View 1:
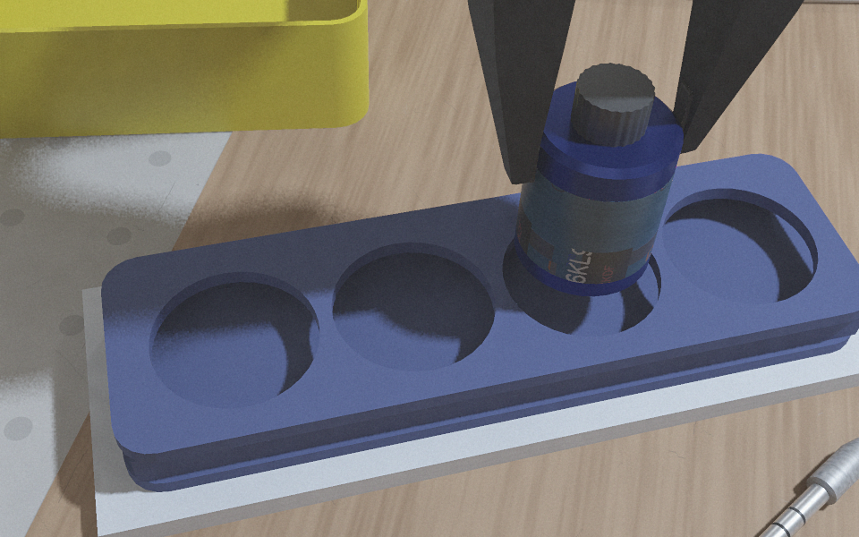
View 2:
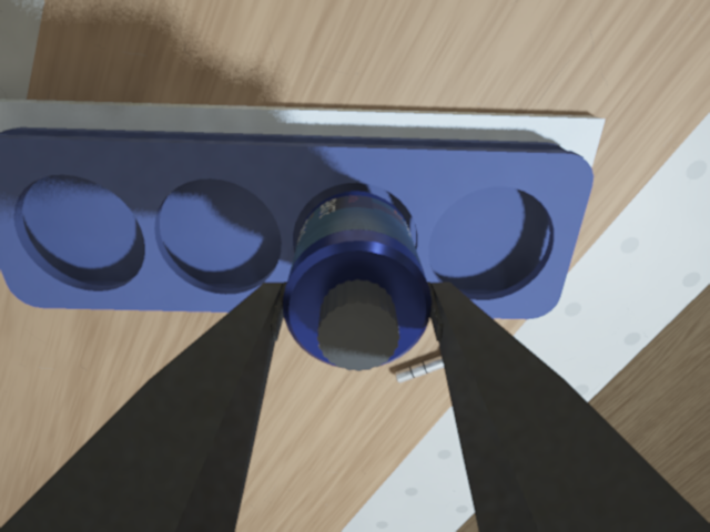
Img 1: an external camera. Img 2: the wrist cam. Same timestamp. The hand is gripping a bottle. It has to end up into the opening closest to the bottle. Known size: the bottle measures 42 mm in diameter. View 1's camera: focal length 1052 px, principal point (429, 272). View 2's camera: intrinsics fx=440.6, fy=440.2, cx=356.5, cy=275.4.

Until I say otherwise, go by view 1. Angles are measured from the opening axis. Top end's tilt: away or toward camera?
away
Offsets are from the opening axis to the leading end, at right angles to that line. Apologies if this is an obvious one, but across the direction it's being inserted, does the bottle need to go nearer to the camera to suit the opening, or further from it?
nearer
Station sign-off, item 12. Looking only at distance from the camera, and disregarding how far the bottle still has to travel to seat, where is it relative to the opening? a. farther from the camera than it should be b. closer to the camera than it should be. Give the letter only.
a
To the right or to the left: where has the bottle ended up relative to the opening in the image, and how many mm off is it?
To the left, 1.8 mm
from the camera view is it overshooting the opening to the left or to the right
to the left
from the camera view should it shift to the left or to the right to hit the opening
to the right
